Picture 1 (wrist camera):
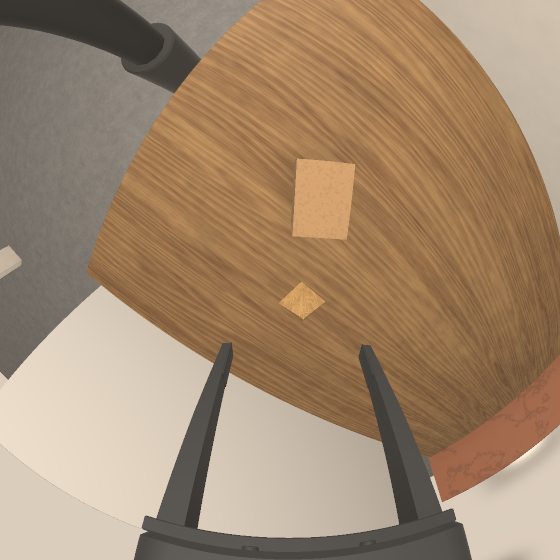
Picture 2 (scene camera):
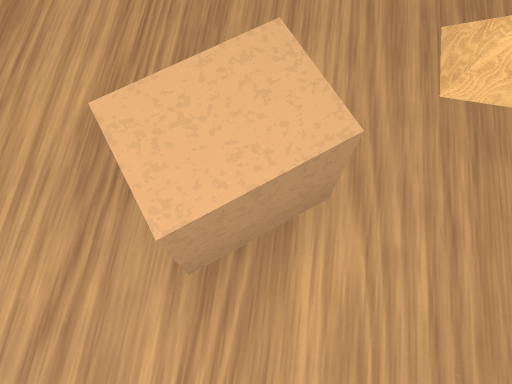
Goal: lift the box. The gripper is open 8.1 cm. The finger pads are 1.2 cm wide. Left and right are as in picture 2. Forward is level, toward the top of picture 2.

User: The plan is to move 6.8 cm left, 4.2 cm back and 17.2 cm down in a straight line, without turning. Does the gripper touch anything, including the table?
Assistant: Yes.
